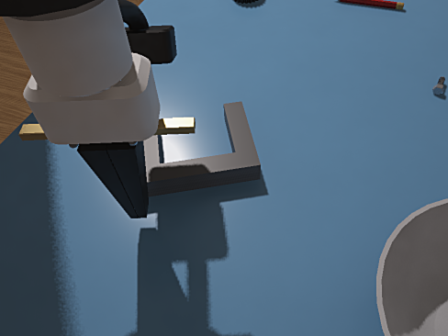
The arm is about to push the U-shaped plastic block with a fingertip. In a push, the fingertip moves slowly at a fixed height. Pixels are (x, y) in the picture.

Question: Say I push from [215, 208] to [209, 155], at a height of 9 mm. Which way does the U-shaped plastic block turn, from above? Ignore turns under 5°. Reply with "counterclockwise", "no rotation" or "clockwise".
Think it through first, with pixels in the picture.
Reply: In the picture, it goes mostly up.
The center of mass is at [197, 153].
The push's line passes right of the center of mass.
Pushing up, right of the center of mass, turns it counterclockwise.
Answer: counterclockwise
